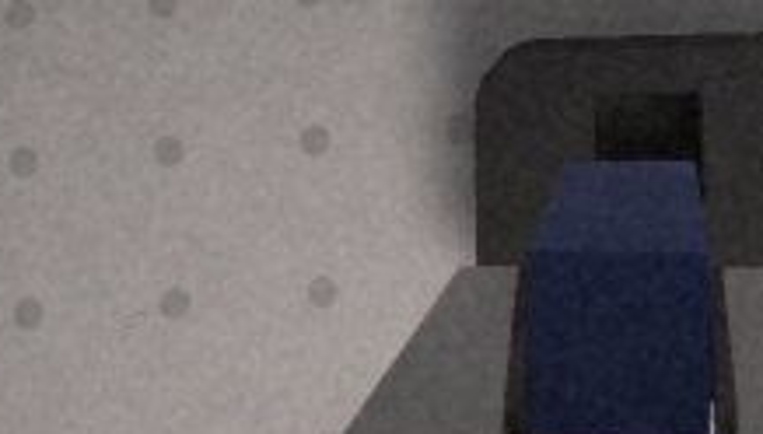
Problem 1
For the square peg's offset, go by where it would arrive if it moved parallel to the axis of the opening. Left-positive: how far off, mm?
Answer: 3 mm
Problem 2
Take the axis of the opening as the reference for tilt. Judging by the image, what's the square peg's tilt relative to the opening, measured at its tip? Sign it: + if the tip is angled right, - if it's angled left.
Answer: 2°
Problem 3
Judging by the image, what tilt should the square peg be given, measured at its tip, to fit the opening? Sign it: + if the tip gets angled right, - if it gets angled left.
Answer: -2°
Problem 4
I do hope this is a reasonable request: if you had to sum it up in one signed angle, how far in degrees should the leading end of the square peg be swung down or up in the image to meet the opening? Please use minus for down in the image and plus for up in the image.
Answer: +2°
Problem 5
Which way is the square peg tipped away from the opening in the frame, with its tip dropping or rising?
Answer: dropping
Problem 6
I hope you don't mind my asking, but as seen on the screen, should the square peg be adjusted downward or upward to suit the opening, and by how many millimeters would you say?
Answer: Upward, 2 mm
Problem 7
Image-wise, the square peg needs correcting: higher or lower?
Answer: Higher
